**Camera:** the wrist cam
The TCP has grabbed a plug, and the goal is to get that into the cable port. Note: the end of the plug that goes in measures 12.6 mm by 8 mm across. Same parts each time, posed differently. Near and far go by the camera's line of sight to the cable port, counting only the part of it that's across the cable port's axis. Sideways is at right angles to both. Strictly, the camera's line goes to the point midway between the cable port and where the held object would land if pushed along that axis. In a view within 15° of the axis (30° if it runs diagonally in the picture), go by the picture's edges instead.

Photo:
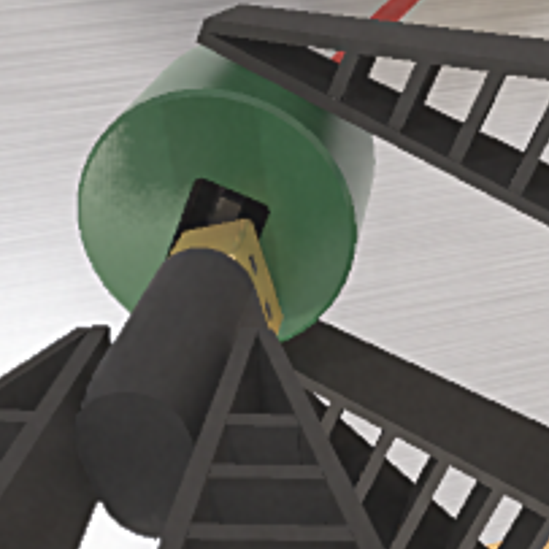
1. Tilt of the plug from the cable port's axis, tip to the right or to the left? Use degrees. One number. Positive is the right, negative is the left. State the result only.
0
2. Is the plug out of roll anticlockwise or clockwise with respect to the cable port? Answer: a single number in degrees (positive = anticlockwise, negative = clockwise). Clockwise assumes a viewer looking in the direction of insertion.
37
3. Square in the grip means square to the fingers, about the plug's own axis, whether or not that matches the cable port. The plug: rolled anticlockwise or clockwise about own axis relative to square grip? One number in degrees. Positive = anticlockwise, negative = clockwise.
14
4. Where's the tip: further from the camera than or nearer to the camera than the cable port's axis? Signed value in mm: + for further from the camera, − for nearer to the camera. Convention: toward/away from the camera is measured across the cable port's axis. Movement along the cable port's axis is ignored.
2
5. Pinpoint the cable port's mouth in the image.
[214, 243]

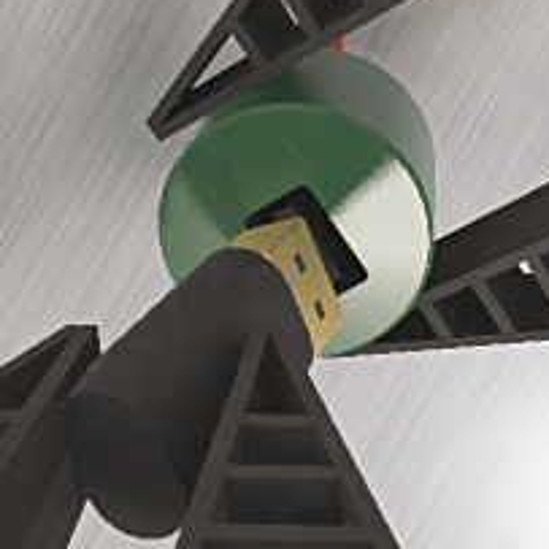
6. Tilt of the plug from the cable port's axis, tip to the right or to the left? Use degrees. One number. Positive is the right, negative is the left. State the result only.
15
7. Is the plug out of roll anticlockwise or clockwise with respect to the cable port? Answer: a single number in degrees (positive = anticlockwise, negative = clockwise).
-11
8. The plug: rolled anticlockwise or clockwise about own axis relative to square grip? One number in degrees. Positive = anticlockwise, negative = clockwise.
21
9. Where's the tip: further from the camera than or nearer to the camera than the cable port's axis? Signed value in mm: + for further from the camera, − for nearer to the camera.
2
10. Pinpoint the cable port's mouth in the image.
[307, 249]

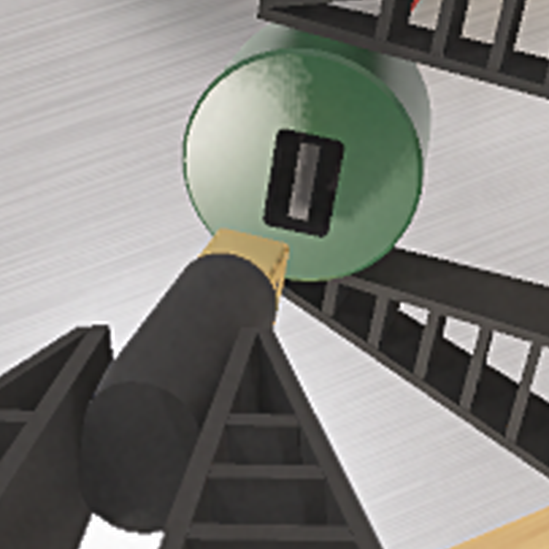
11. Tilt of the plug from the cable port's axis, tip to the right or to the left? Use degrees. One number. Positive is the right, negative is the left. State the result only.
3
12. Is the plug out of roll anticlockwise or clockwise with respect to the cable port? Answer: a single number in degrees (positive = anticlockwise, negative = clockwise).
0
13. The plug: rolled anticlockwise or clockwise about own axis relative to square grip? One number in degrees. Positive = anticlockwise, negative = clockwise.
-12
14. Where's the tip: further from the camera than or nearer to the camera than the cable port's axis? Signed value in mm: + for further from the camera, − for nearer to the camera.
5
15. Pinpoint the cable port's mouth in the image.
[303, 184]

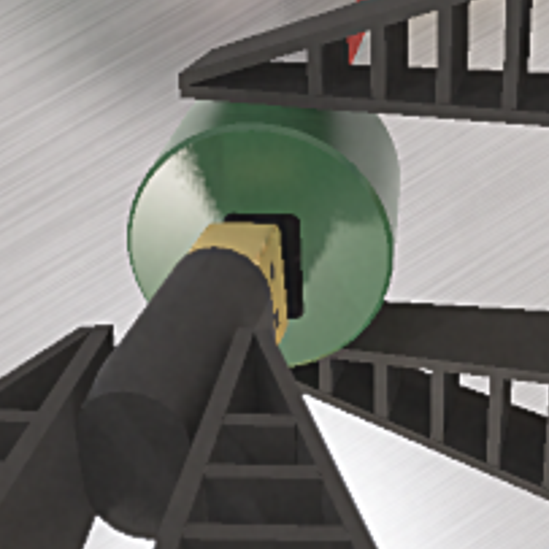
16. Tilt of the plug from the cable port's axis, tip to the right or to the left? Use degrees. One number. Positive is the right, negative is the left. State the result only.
5
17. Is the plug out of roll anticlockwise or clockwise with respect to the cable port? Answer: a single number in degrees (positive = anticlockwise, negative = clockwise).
2
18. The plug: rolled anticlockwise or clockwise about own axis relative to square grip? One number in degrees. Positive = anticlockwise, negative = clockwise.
2
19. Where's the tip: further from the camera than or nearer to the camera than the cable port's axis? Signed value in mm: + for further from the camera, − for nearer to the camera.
-1
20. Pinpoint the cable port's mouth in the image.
[264, 267]

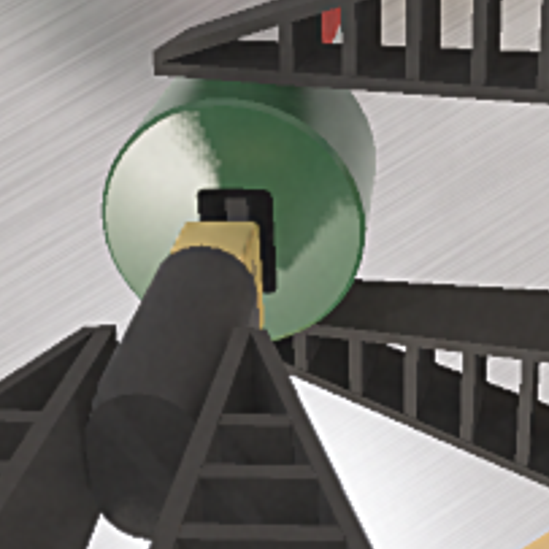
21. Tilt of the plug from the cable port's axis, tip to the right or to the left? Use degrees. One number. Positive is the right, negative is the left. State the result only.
0
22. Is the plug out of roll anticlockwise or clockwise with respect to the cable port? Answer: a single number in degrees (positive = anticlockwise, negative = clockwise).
0
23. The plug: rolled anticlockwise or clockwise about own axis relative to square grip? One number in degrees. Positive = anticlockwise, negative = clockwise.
0
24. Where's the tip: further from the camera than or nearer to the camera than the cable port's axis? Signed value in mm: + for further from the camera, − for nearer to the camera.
0
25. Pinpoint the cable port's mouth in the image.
[237, 242]

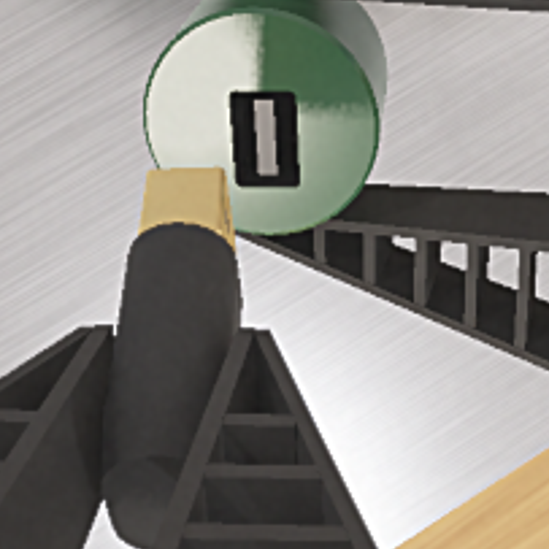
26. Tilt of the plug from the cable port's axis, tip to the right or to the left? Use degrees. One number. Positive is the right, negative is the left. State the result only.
-12
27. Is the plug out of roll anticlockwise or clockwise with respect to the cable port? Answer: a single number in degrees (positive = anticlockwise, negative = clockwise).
0
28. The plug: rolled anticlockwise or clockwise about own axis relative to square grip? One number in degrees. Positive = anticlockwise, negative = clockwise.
-1
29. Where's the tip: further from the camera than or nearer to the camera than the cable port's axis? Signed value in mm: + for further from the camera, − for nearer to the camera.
-1
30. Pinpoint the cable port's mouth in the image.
[265, 140]
